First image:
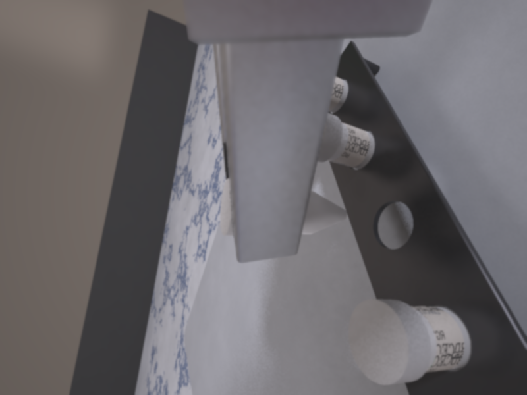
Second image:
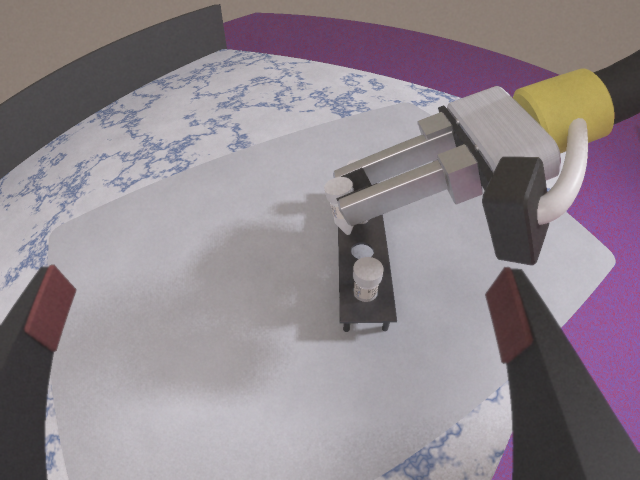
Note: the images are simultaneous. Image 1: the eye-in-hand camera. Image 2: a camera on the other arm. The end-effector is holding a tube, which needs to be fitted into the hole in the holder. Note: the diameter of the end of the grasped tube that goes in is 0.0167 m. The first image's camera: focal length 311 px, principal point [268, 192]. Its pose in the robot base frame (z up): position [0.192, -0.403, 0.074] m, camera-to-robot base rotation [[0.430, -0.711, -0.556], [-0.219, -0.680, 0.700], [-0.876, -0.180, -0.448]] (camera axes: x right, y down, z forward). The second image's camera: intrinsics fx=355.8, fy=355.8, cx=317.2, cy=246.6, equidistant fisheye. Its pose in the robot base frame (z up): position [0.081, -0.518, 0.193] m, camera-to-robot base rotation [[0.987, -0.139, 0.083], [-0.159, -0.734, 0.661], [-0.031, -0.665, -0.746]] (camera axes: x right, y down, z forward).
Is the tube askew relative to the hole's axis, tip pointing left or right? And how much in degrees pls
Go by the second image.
Right, 9.8°

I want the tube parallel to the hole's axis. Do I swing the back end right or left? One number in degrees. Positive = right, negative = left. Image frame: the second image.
9.8

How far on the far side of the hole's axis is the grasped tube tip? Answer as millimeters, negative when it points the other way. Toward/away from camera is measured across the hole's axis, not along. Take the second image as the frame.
8.6

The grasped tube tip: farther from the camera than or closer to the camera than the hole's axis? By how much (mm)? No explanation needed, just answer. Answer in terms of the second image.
Farther, 8.6 mm

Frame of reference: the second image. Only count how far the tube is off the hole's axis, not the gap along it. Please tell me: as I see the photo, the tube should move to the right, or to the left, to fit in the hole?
To the right

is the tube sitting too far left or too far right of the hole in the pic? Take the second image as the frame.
too far left
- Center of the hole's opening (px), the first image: [391, 224]
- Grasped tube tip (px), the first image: [343, 214]
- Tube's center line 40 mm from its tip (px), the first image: [247, 208]
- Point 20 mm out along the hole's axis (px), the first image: [351, 216]
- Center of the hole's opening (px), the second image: [362, 250]
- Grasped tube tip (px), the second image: [348, 232]
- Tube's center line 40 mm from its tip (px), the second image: [340, 194]
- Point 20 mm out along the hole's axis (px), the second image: [364, 233]
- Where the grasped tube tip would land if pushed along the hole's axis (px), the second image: [347, 241]
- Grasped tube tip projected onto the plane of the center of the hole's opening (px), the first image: [363, 218]

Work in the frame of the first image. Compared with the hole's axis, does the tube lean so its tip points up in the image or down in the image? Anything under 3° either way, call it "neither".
Up

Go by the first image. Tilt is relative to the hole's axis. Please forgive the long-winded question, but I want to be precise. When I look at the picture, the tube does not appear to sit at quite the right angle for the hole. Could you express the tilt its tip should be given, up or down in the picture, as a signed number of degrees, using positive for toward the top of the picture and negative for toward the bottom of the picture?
-6.1°
